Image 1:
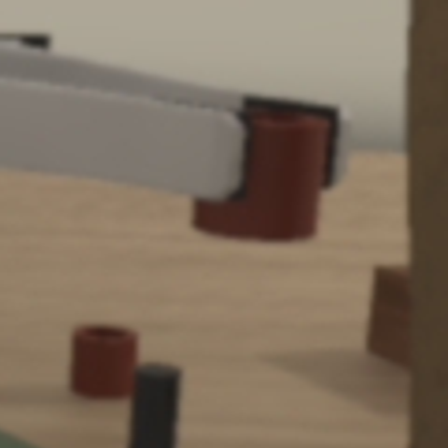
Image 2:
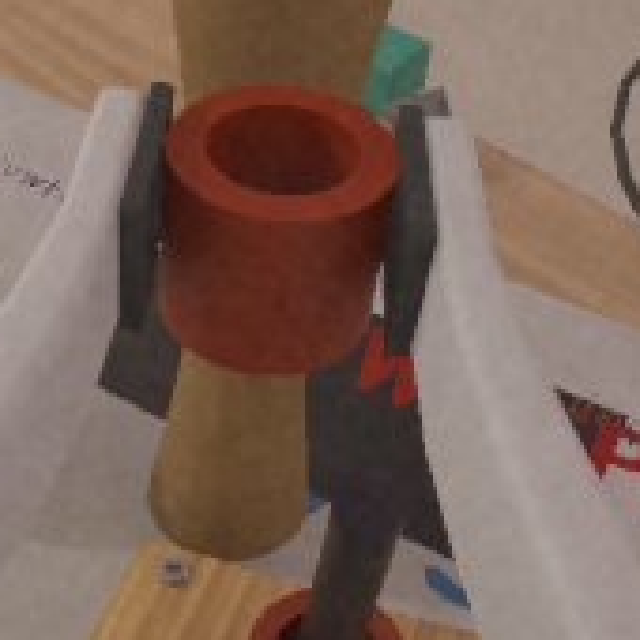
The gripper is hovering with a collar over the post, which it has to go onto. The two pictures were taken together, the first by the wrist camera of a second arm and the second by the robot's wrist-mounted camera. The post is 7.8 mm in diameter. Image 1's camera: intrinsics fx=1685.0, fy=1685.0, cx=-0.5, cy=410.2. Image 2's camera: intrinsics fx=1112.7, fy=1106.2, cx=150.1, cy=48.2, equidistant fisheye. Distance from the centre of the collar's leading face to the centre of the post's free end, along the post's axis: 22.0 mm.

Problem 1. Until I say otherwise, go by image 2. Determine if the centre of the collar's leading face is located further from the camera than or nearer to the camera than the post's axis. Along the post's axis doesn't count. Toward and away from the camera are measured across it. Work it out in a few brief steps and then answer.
Image 2: lower end at (265, 302), post at (369, 506)
Image 1: lower end at (253, 230), post at (157, 368)
Let g be the gap along the axis, d the offset away from image 2's camera, and s the offset to the right in image 2
s ≈ -13.8 mm
In image 2 it looks 16.0 mm out along the axis: 0.61 g + 0.79 d + 0.08 s = 16.0
In image 1 it looks 22.8 mm out along the axis: 0.97 g - 0.18 d - 0.17 s = 22.8
Solving: g = 22.0 mm, d = 4.7 mm
Answer: further
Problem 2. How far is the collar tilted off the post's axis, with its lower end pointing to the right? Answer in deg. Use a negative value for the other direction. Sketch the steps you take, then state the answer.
Lower end at (265, 302)
10 mm back along its center line: (275, 219)
If it were straight, that would be at (275, 219)
The difference has a component of 0.0 px to the left
At about 11.43 px/mm, that's 0.0 / 11.43 = 0.0 mm
Its top leans asin(0.0 / 10) = 0° that way
Answer: 0
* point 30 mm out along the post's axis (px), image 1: (172, 180)
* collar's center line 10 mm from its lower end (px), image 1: (259, 167)
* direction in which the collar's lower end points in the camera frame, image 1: [-0.05, 0.96, 0.28]
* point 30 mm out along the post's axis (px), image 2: (424, 296)
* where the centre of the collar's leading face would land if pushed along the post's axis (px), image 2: (246, 450)
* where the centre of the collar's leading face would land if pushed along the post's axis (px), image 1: (241, 365)
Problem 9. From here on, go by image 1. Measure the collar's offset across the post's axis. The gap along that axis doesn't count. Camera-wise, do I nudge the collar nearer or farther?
nearer
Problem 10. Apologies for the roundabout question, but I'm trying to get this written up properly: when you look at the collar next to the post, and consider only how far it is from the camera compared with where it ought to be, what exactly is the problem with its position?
It's too far from the camera
